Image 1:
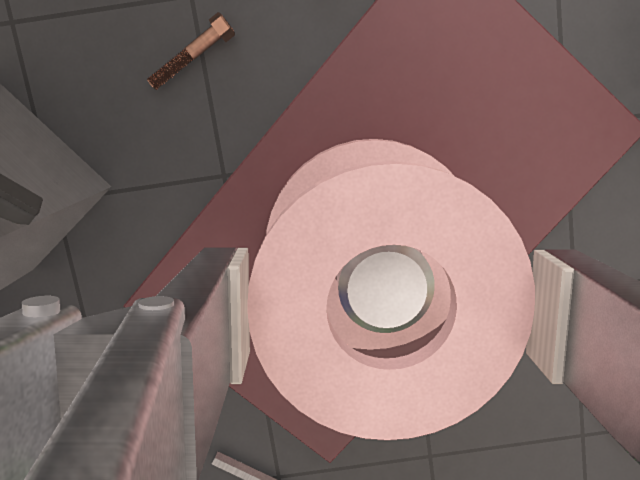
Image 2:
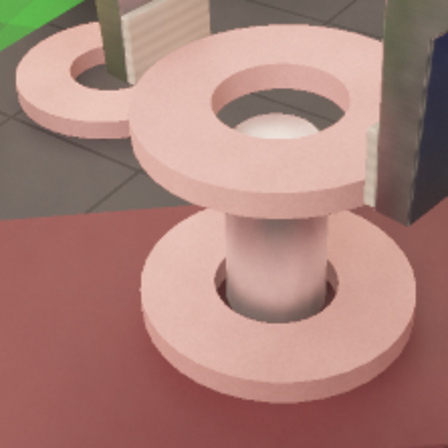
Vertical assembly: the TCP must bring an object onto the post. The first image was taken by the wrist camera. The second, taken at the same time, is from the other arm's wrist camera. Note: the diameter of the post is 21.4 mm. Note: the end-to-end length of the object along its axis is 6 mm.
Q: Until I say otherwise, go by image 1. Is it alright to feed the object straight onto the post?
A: Yes. It's lined up and straight, so push it straight on.
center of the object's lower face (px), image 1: (388, 299)
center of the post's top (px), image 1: (387, 290)
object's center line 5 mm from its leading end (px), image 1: (391, 306)
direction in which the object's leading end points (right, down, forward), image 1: [-0.02, -0.21, 0.98]
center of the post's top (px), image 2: (275, 137)
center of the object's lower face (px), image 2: (280, 124)
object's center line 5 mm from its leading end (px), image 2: (279, 103)
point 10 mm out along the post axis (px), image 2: (275, 95)
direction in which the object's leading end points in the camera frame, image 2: [0.10, 0.82, 0.56]
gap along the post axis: 2.4 mm
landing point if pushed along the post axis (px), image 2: (280, 134)
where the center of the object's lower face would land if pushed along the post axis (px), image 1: (387, 296)

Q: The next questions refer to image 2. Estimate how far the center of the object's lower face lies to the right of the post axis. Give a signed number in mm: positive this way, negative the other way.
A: 0.9
